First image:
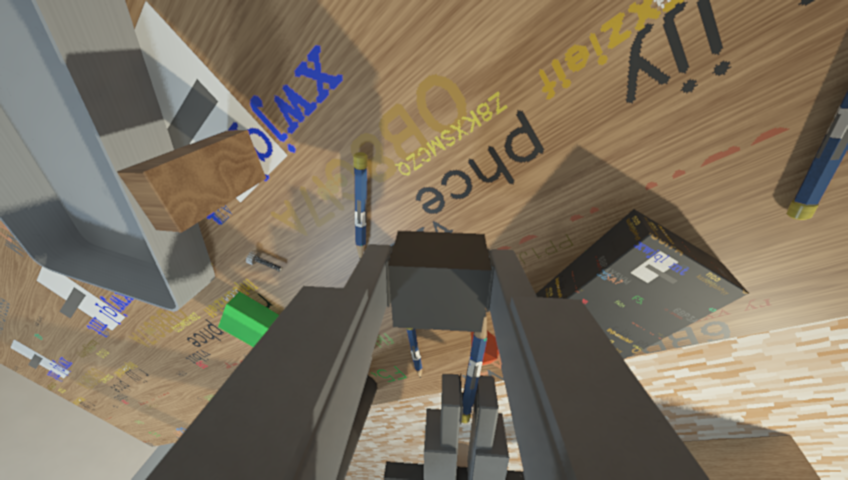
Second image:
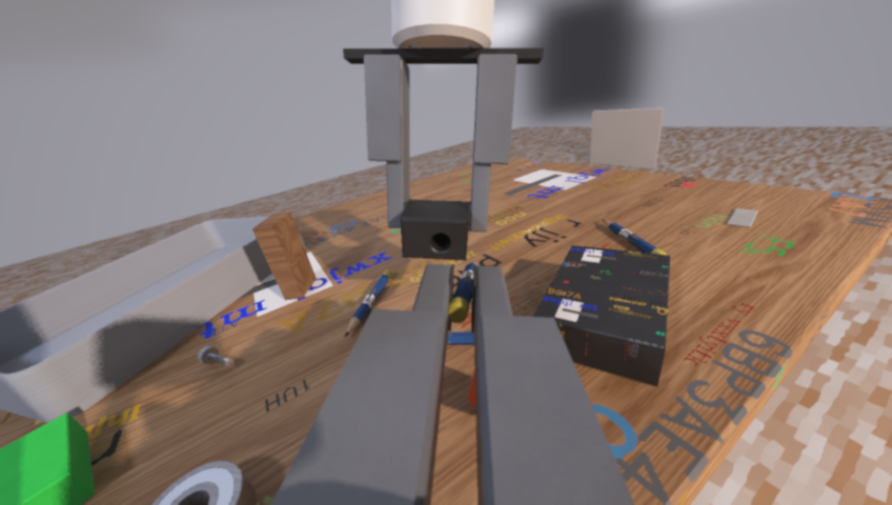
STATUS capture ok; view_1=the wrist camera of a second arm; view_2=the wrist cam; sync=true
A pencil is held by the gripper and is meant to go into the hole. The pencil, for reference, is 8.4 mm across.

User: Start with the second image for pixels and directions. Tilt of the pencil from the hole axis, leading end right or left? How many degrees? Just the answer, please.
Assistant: Right, 6°
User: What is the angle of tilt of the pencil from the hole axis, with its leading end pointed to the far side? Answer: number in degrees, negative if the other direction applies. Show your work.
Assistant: If it were straight, the pencil would be seen about 27° from end-on
It's seen about 14° from end-on
Its tail end leans 27 - 14 = 13° to the near side, so its leading end points to the far side
Final answer: +13
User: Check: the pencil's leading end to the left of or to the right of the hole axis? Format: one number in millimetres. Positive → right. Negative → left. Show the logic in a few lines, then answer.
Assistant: Leading end at (474, 261), hole at (440, 243)
Gap along the axis ≈ 7.8 mm
Pushed straight in, it lands at (474, 256)
Its miss has a component of 35.6 px right
Scale that way ≈ 1.52 px/mm
Offset = 35.6 / 1.52 = 23.4 mm
Final answer: +23.4
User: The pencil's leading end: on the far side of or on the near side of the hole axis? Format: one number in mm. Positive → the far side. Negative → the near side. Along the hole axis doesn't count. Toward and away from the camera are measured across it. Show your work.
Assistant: The second image: leading end at (474, 261), hole at (440, 243)
The first image: leading end at (485, 309), hole at (446, 308)
Let g be the gap along the axis, d the offset away from the second image's camera, and s the offset to the right in the second image
s ≈ 23.4 mm
In the second image it looks 6.1 mm out along the axis: 0.42 g + 0.9 d - 0.12 s = 6.1
In the first image it looks -1.2 mm out along the axis: 0.7 g - 0.71 d - 0.1 s = -1.2
Solving: g = 7.9 mm, d = 6.2 mm
Final answer: +6.2
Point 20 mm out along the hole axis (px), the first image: (444, 333)
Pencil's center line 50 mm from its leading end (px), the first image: (472, 377)
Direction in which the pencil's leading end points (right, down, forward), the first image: [0.10, -0.93, -0.35]
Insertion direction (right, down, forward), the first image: [0.00, -0.83, -0.55]
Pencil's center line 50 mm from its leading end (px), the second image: (466, 286)
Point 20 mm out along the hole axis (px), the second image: (437, 256)
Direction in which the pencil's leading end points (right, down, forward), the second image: [0.17, -0.21, 0.96]
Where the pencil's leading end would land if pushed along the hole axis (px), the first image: (487, 299)
